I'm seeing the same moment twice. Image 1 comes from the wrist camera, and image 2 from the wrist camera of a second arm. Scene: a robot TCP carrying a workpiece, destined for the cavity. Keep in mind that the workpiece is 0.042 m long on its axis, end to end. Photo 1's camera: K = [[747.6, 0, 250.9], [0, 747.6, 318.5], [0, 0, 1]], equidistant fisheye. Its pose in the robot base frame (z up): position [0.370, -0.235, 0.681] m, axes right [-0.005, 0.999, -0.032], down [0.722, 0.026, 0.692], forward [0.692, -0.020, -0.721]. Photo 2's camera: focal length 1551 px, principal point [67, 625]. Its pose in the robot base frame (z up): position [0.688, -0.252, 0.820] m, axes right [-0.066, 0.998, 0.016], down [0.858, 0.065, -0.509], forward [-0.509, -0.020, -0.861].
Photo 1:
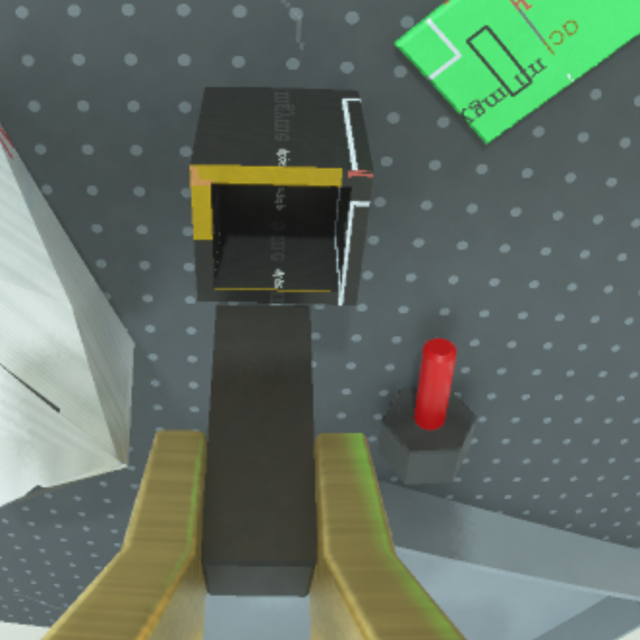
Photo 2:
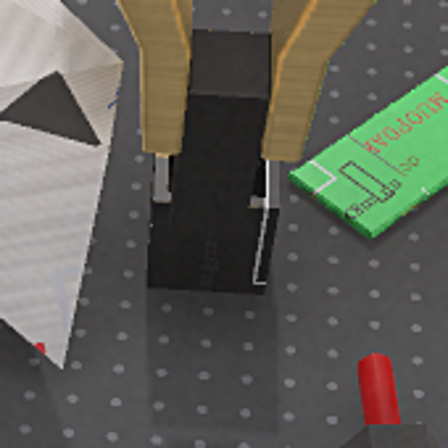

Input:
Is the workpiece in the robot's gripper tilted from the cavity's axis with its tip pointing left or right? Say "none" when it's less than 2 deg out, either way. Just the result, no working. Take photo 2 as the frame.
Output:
none
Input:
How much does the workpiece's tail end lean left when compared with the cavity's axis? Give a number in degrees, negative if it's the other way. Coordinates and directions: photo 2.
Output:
-1
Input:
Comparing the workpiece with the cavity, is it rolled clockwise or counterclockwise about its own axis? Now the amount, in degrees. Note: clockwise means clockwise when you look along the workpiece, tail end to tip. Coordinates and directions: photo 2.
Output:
0 deg
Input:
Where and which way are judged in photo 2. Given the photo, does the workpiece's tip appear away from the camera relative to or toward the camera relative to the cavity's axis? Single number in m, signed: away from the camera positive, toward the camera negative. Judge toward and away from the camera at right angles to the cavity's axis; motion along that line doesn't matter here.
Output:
-0.017
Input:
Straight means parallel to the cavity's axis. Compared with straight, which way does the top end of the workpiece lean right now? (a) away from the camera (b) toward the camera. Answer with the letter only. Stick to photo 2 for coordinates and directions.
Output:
b
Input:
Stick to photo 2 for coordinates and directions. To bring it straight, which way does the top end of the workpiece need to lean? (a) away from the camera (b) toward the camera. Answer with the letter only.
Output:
a
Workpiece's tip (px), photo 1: [262, 330]
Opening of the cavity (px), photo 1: [279, 240]
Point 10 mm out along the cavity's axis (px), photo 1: [279, 284]
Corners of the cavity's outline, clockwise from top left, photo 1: [210, 182], [352, 186], [340, 292], [214, 288]
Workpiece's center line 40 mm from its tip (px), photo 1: [258, 566]
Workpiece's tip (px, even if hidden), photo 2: [206, 211]
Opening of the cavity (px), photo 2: [217, 159]
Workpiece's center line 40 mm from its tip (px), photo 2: [228, 70]
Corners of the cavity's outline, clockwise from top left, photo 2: [170, 123], [266, 128], [266, 197], [167, 191]
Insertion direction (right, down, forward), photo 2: [-0.02, 0.51, 0.86]
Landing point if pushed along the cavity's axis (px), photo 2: [205, 219]
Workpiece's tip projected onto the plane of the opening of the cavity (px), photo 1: [263, 322]
